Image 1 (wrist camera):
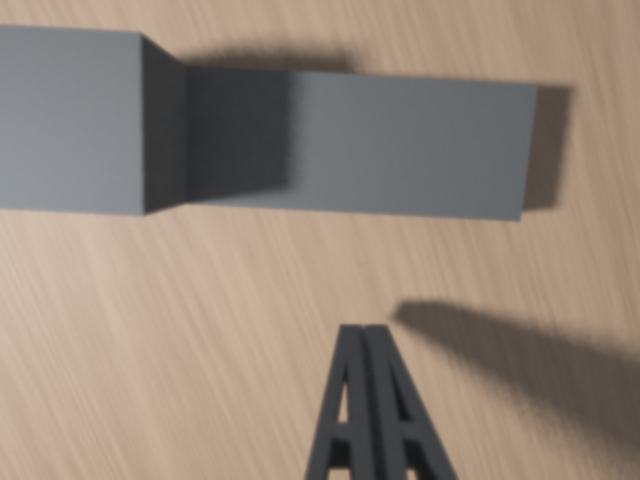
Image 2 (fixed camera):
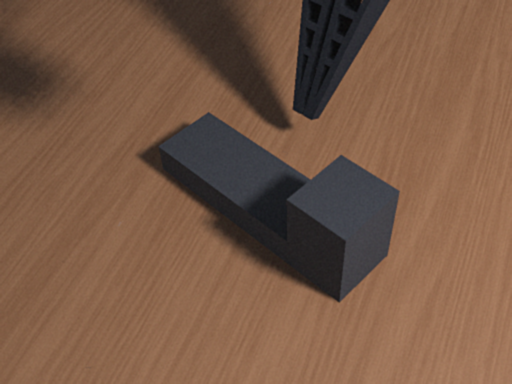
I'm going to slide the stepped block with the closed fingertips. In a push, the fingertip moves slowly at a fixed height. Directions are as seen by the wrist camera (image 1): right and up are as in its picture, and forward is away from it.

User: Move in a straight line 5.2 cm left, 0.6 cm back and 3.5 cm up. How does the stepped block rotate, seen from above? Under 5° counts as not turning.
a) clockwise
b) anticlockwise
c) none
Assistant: a
